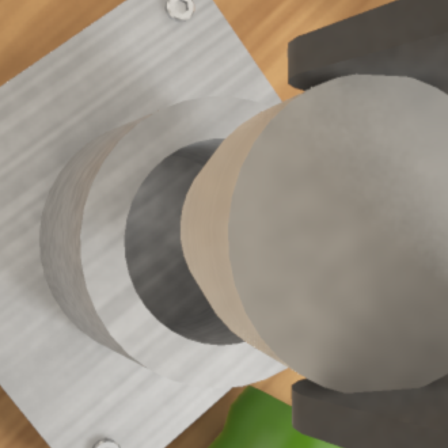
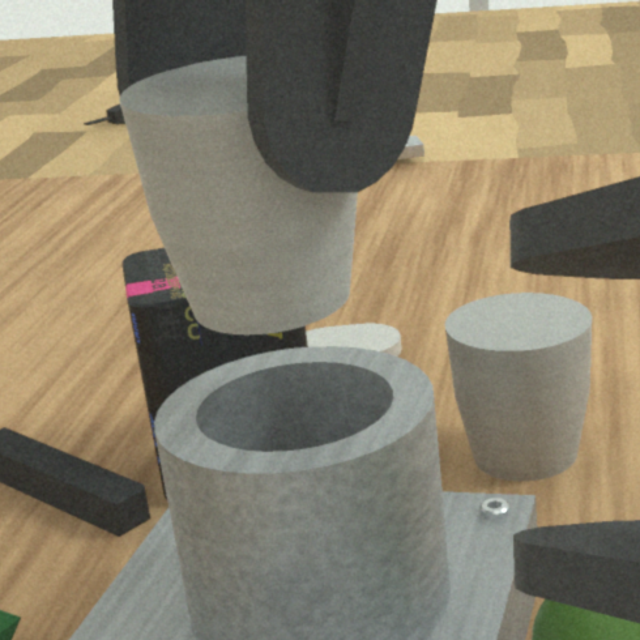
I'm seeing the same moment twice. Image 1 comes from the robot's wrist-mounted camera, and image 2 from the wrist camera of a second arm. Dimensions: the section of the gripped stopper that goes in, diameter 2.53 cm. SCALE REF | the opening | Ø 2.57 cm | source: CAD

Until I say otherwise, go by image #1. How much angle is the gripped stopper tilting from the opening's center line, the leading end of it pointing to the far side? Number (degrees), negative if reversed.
2
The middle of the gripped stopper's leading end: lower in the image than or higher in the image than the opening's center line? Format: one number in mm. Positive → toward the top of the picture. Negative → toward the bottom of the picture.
1.6
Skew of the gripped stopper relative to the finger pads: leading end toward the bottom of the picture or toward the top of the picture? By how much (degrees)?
1° up
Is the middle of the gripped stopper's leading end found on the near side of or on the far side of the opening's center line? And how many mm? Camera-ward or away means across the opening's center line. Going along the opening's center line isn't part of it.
0.3 mm to the near side
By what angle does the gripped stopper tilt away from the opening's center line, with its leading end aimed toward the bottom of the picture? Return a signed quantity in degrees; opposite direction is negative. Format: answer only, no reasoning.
-1
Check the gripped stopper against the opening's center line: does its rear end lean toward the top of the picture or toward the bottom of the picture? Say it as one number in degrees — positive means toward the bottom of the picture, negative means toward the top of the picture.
1
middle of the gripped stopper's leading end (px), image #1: (266, 228)
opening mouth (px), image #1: (225, 241)
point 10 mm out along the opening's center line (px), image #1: (255, 242)
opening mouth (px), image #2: (295, 403)
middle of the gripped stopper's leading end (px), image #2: (272, 300)
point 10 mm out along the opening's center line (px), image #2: (285, 333)
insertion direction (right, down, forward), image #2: [0.07, 0.91, 0.41]
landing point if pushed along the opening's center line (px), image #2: (286, 400)
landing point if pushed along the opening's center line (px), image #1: (223, 228)
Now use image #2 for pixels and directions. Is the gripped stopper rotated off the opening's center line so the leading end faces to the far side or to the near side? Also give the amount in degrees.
2° to the far side
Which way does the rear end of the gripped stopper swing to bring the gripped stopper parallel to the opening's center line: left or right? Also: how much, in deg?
1° right
